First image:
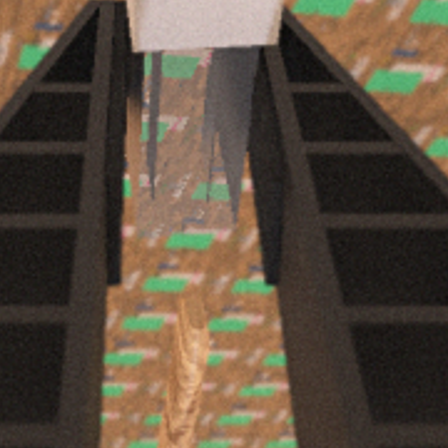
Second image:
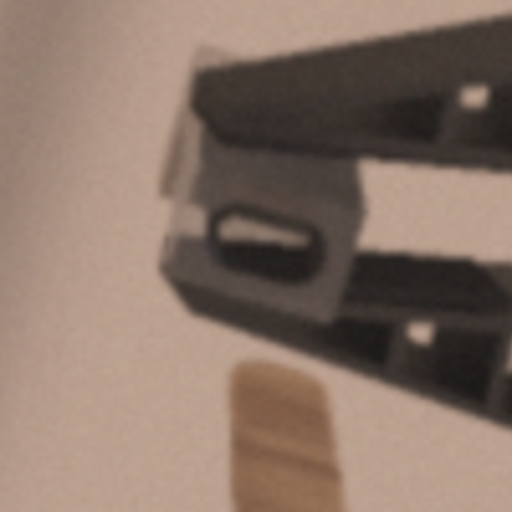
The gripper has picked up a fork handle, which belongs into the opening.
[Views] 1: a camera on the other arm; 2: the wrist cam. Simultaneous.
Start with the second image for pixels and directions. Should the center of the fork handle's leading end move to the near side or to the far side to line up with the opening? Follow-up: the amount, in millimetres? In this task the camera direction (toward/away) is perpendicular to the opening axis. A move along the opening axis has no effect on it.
4 mm to the near side
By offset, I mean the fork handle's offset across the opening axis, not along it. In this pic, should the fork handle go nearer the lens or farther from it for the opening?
Nearer
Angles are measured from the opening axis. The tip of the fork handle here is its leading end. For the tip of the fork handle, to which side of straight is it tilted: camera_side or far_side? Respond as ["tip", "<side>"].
["tip", "far_side"]
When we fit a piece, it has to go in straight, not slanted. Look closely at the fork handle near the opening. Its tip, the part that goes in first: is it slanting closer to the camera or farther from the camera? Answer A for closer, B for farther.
B
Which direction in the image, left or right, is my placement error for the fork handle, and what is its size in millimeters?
Right, 1 mm
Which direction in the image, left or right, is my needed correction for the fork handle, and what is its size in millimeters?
Left, 1 mm
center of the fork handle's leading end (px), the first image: (196, 311)
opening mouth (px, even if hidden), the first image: (177, 176)
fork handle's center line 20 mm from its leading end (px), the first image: (184, 383)
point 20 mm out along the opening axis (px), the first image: (170, 263)
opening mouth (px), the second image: (265, 245)
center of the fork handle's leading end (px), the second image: (277, 376)
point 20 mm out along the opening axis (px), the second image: (267, 302)
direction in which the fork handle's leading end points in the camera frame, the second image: [-0.02, -0.31, 0.95]
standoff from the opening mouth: 30 mm
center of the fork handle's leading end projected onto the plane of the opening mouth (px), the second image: (273, 284)
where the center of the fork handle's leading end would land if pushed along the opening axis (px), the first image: (209, 187)
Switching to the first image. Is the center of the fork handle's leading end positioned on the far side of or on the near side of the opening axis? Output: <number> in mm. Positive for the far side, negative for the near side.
-1
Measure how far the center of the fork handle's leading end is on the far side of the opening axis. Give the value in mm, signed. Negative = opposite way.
-1
